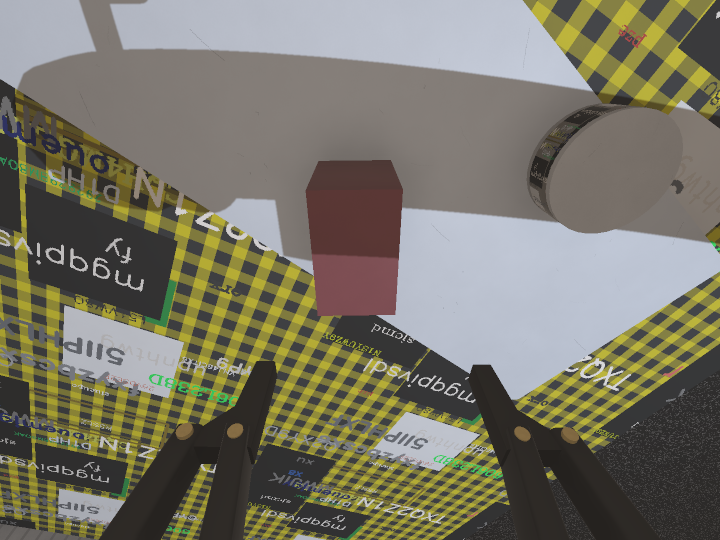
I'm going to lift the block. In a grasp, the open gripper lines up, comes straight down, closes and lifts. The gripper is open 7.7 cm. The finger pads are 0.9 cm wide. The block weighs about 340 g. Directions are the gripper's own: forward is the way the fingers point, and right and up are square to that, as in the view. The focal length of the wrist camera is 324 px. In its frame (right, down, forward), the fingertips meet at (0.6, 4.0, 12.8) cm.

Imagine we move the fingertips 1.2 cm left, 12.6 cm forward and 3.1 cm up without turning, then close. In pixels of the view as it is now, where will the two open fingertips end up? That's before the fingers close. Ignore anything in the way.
(293, 192) and (406, 195)

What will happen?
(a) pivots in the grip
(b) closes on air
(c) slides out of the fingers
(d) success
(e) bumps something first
d

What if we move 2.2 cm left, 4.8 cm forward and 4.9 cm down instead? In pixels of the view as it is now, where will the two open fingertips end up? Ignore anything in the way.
(264, 363) and (393, 365)

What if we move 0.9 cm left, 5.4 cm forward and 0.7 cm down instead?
(282, 300) and (422, 303)

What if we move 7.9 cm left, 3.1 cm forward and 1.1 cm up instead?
(112, 296) and (284, 299)

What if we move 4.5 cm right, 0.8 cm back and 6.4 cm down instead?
(380, 477) and (539, 478)

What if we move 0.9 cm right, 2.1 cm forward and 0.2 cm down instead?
(307, 337) and (475, 340)

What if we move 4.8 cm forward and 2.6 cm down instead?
(298, 335) and (434, 338)

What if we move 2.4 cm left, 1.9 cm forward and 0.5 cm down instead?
(232, 344) and (403, 347)

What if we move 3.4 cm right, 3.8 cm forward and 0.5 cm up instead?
(361, 303) and (517, 307)
